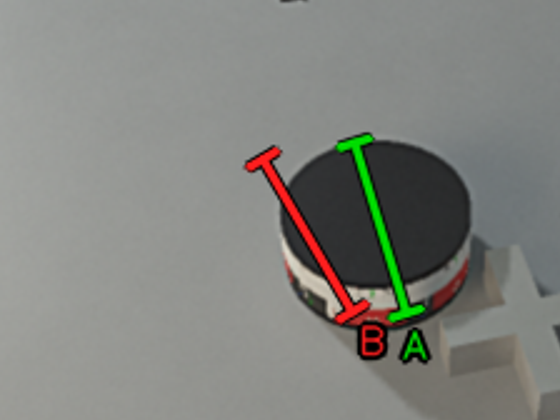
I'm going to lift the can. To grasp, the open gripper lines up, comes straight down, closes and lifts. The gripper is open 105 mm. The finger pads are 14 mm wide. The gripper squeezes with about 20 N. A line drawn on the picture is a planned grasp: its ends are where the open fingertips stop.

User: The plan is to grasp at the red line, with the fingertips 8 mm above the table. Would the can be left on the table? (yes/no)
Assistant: yes
